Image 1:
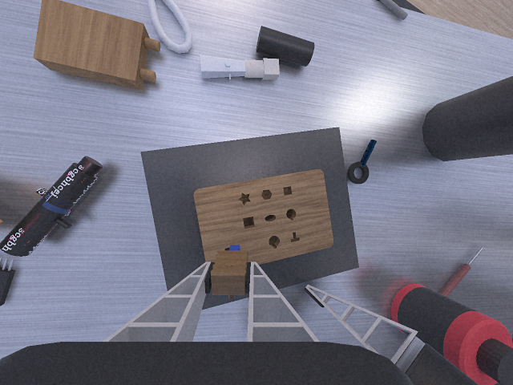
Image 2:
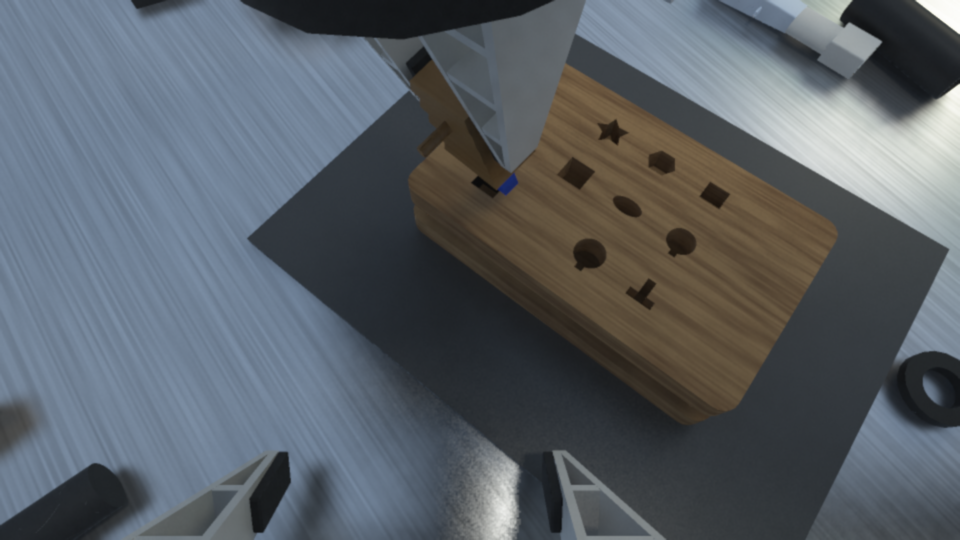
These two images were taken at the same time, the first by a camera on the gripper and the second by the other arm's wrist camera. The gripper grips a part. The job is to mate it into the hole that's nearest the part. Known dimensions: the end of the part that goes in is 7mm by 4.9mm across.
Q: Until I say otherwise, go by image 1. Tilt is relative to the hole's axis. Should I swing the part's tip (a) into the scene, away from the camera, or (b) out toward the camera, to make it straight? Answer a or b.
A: a

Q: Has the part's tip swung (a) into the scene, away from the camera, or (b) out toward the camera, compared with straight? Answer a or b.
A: b

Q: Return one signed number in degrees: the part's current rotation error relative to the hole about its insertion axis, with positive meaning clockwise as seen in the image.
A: 8

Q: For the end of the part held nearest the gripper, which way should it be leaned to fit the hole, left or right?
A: right

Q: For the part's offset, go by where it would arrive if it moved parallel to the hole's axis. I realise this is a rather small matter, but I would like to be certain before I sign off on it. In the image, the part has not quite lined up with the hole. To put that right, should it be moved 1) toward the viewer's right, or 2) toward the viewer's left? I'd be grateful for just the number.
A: 2

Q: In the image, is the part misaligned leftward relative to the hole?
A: No

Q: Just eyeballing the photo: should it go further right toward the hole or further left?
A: It should go further left.

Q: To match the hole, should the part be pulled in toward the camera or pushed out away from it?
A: Pushed out

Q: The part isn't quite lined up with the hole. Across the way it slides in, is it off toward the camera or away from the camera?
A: toward

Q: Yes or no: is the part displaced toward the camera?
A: Yes
